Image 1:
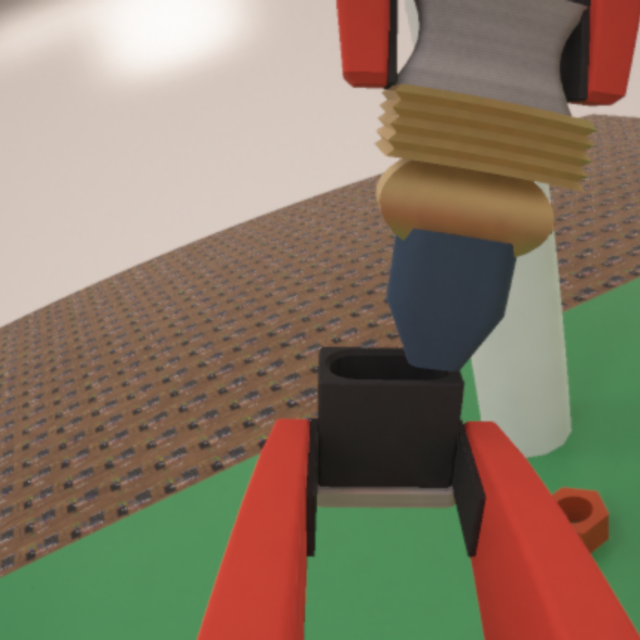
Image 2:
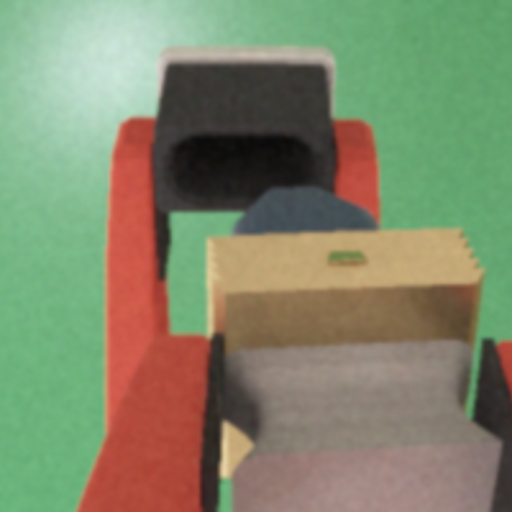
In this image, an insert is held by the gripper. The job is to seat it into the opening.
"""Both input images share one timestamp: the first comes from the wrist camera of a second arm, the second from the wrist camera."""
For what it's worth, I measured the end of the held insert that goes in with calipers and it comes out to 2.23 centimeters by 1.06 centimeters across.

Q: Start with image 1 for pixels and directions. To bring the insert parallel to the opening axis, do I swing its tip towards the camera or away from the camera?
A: away
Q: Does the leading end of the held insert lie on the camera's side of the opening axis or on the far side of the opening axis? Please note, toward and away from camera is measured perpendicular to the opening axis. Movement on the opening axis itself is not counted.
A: camera's side
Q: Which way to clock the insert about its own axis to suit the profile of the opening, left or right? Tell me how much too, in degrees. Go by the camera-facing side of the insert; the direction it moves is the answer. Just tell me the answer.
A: 0°
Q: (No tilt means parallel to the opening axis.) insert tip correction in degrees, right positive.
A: 6
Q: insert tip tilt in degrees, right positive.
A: -6
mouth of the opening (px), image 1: (389, 363)
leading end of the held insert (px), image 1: (434, 364)
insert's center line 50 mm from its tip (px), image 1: (481, 99)
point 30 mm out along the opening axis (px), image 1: (396, 214)
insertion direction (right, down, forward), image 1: [-0.01, 0.84, 0.55]
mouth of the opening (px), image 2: (243, 169)
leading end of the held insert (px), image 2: (295, 201)
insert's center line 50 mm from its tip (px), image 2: (346, 383)
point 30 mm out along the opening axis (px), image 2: (239, 275)
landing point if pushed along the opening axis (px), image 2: (294, 194)
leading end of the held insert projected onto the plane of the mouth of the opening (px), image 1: (433, 374)
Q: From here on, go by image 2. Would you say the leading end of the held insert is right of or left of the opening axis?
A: right
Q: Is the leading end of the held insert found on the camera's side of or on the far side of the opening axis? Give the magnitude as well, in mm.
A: far side, 4.5 mm
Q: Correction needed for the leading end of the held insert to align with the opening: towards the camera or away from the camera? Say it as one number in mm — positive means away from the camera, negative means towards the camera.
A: -4.5
